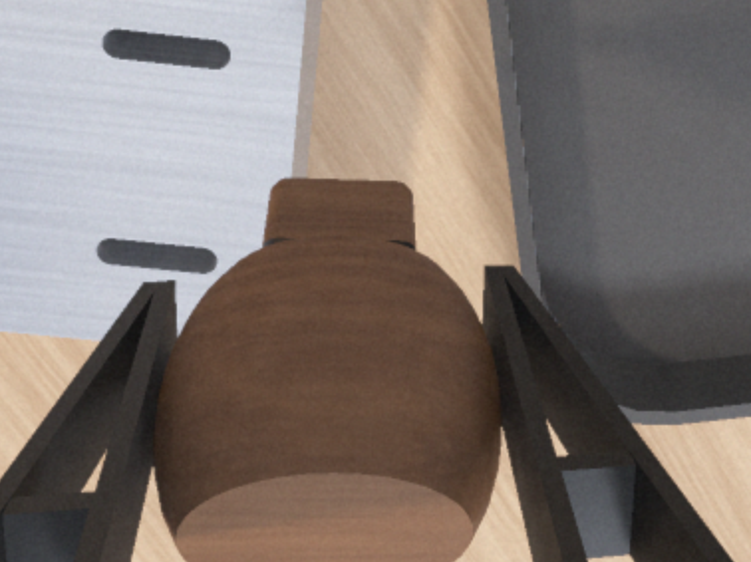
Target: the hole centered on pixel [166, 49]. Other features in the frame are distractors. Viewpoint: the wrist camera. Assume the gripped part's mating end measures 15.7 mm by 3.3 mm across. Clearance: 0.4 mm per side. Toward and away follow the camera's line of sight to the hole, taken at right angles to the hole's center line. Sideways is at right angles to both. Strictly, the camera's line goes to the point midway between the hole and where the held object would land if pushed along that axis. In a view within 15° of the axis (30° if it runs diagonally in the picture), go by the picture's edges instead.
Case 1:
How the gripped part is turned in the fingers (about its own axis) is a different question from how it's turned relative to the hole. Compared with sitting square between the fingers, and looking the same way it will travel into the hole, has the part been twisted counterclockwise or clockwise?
clockwise
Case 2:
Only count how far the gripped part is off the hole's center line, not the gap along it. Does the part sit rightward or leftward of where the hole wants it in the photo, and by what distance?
Rightward, 26.0 mm
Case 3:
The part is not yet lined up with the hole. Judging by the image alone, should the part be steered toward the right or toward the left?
Toward the left
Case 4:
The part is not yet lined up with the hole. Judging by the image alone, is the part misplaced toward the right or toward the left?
Toward the right
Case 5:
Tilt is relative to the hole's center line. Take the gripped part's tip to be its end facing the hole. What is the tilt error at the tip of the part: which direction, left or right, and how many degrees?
Left, 7°
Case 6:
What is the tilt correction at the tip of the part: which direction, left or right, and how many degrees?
Right, 7°
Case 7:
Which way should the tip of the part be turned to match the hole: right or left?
Right
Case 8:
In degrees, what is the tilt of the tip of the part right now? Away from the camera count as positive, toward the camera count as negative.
-3°
